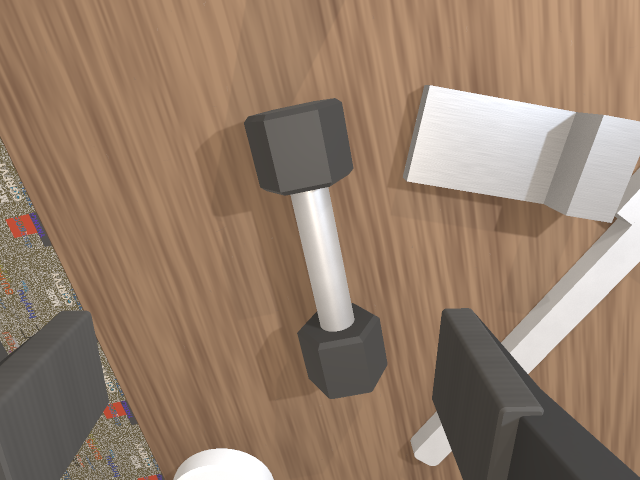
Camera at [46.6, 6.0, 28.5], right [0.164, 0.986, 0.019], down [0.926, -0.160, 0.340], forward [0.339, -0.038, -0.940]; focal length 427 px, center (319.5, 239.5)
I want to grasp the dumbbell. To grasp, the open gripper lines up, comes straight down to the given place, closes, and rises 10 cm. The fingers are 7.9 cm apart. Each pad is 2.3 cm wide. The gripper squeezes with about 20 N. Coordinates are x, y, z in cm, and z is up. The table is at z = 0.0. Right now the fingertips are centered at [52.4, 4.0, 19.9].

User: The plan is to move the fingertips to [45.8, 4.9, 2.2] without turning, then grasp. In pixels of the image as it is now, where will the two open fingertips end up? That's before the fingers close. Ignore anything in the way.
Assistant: [219, 73] and [357, 74]

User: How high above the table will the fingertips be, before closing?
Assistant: 2.2 cm

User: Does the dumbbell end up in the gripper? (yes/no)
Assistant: no
